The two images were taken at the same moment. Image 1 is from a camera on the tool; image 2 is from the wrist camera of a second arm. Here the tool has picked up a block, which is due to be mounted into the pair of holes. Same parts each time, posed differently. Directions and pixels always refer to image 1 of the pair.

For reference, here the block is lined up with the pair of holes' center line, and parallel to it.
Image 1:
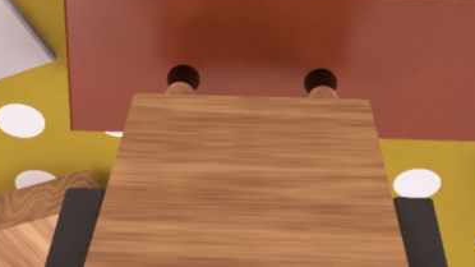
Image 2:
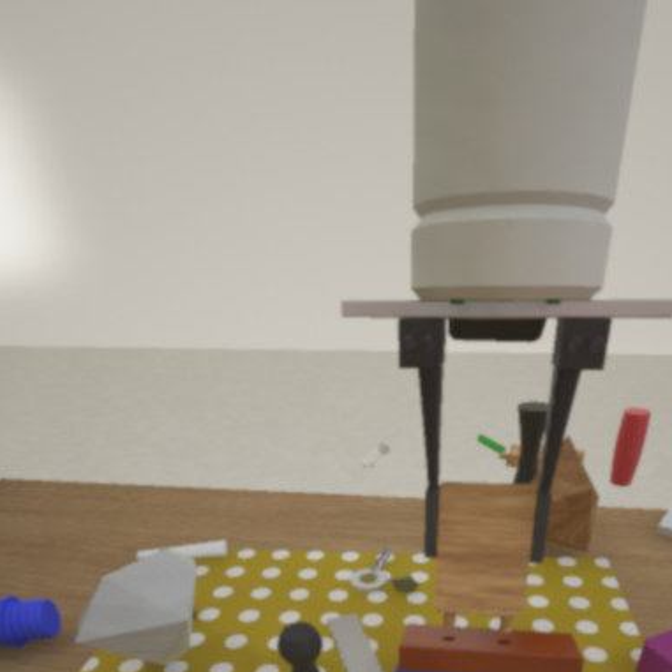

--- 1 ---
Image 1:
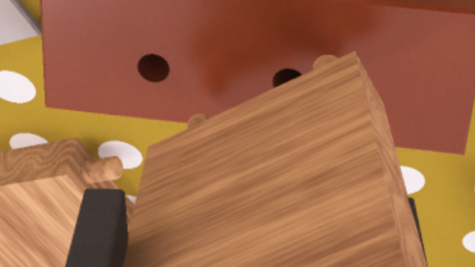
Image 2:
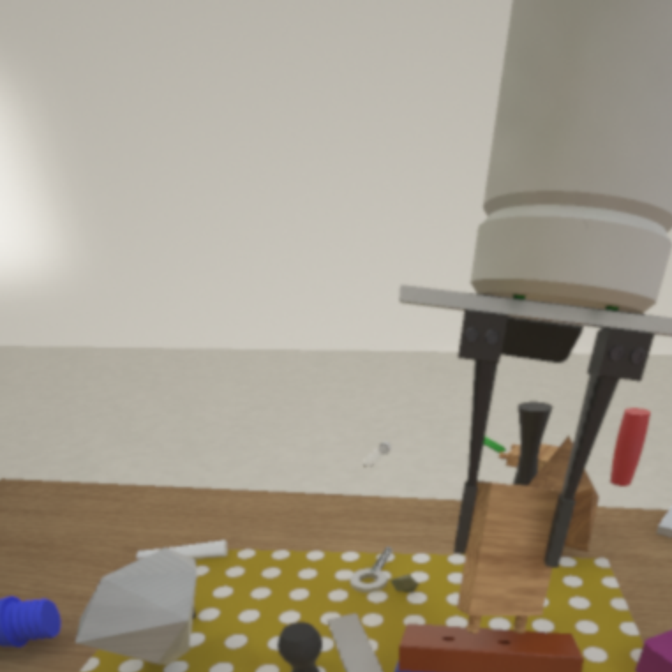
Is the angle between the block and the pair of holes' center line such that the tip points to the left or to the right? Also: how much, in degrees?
left, 5°

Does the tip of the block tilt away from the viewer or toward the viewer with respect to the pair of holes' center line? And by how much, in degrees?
away, 5°

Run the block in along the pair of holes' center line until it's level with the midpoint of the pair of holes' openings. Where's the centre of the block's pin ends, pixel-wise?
(266,81)

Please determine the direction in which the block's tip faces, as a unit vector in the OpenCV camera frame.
[0.02, -0.31, 0.95]

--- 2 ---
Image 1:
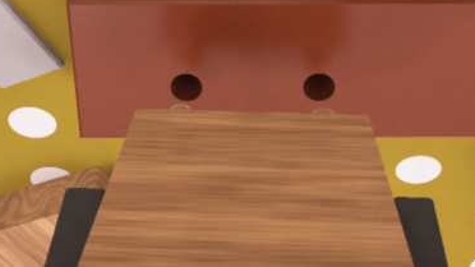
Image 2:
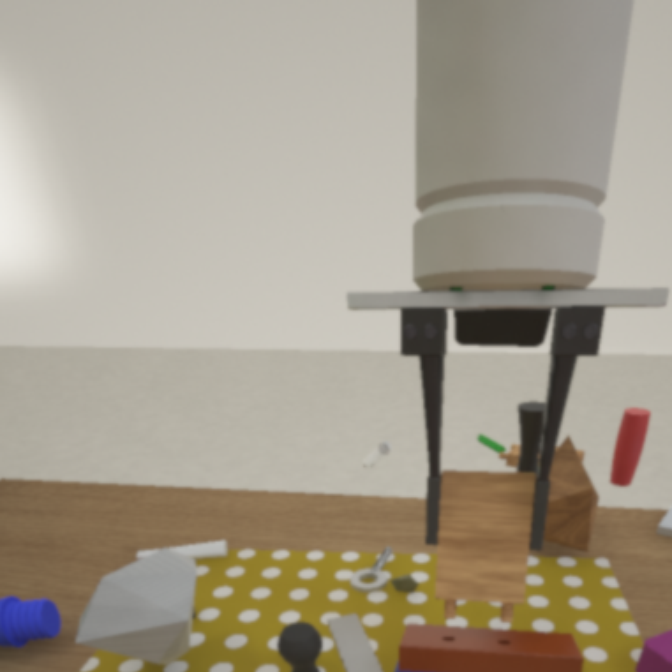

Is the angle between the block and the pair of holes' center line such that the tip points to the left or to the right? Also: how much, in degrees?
0°

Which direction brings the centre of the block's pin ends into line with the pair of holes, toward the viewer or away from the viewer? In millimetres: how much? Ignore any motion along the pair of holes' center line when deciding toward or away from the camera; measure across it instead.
toward, 0.2 mm

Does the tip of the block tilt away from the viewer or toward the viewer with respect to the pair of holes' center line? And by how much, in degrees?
away, 10°

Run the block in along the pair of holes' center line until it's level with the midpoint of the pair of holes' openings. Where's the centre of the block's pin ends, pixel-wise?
(252,88)

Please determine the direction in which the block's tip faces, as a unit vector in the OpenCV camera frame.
[0.02, -0.19, 0.98]

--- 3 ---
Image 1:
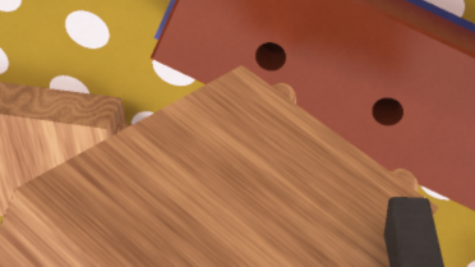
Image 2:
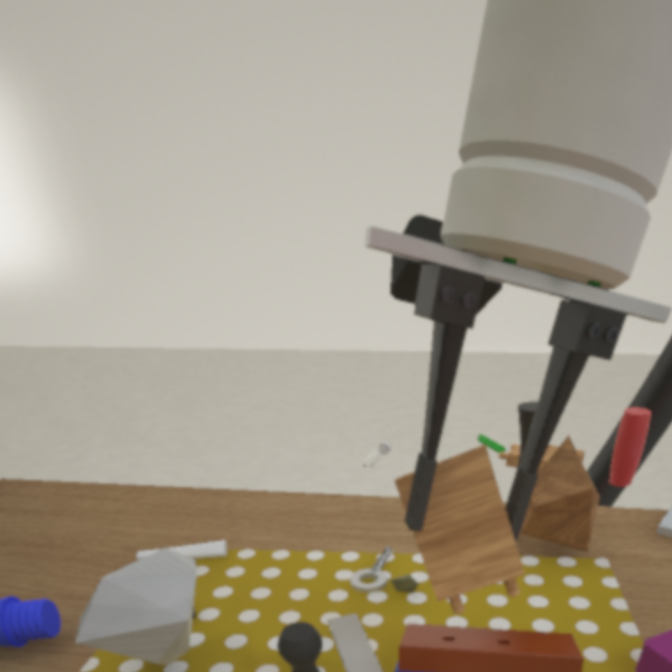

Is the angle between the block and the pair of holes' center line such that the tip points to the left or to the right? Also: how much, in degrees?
right, 21°

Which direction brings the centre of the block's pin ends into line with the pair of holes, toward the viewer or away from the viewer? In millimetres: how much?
toward, 1.3 mm

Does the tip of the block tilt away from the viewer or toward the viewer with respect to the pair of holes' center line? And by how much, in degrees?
away, 7°

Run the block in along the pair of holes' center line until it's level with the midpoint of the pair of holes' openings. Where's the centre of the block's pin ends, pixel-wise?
(344,91)

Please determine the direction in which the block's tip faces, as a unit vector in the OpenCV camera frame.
[0.47, -0.11, 0.88]

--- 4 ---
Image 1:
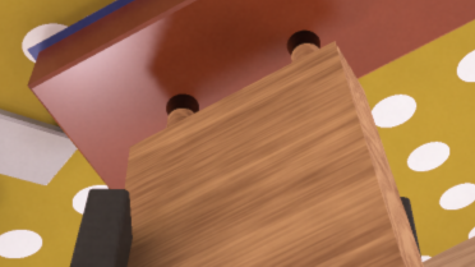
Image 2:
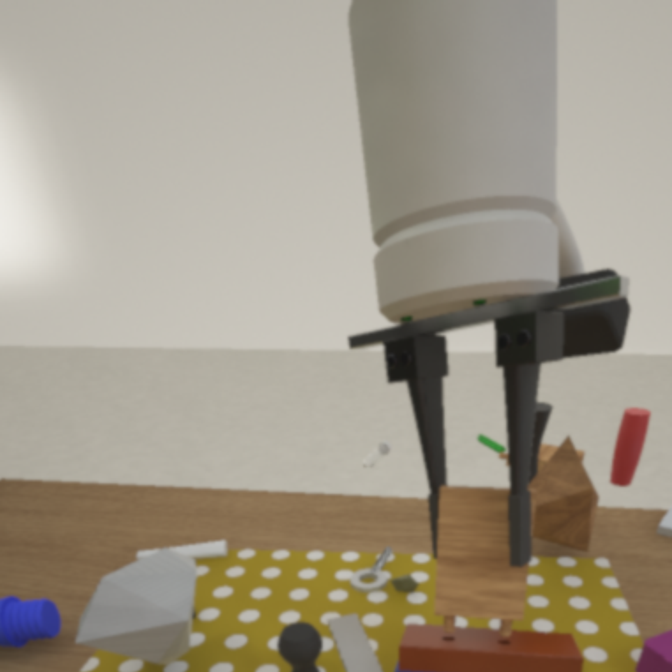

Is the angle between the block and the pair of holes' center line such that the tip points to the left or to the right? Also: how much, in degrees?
0°

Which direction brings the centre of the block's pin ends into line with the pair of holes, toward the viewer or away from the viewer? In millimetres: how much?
0.0 mm

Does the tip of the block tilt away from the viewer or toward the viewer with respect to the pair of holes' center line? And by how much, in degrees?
0°

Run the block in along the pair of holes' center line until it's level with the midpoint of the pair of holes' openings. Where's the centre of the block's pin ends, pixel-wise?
(242,76)

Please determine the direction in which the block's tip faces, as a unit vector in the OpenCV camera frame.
[-0.06, -0.36, 0.93]

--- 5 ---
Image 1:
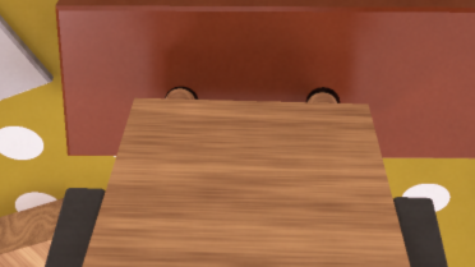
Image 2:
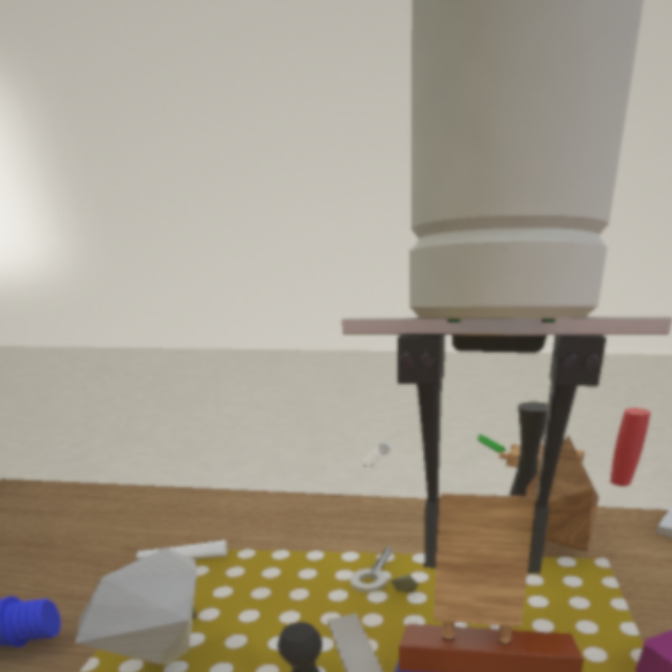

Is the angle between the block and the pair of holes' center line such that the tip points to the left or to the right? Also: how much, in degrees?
0°

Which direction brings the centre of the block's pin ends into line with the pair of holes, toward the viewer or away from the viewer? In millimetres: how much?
0.0 mm

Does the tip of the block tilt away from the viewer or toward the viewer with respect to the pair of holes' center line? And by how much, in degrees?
away, 2°

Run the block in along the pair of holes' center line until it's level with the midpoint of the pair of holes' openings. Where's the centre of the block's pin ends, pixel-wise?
(251,101)

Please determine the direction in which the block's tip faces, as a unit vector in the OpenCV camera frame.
[0.01, -0.27, 0.96]
